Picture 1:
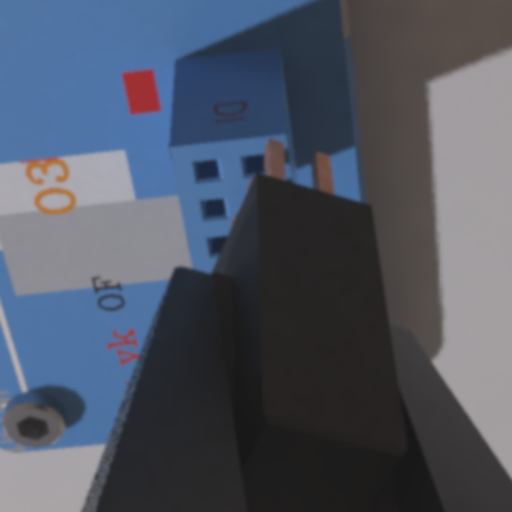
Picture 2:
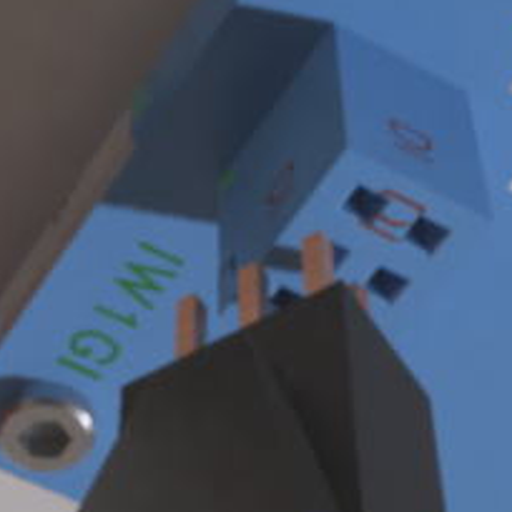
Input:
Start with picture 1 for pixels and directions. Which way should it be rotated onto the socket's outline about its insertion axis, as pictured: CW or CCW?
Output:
CCW
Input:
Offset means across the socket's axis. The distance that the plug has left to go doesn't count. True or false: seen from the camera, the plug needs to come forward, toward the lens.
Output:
False
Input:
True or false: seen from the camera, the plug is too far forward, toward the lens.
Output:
True
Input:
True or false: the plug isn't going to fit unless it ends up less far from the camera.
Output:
False
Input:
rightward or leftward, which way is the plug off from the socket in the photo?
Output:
rightward
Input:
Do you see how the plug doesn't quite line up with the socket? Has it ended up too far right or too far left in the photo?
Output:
It's ended up too far right.
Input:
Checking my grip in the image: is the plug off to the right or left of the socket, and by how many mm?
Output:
Right, 3 mm
